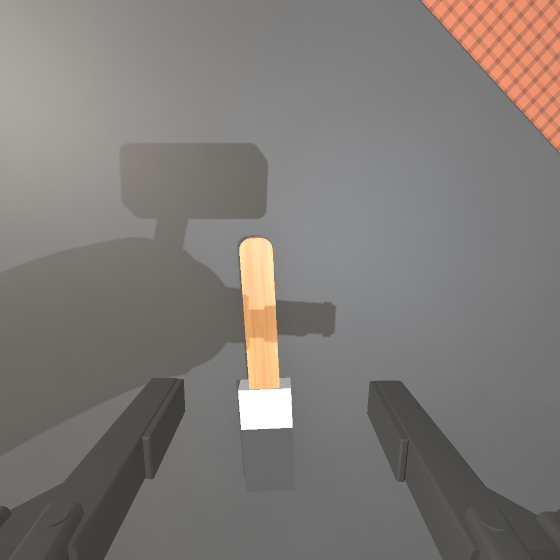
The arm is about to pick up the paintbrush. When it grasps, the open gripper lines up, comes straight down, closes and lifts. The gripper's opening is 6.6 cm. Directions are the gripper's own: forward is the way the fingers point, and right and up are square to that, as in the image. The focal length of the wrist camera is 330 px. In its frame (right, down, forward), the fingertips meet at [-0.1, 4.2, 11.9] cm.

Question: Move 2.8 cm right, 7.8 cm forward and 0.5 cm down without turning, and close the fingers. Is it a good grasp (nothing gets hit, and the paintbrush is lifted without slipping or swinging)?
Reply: No
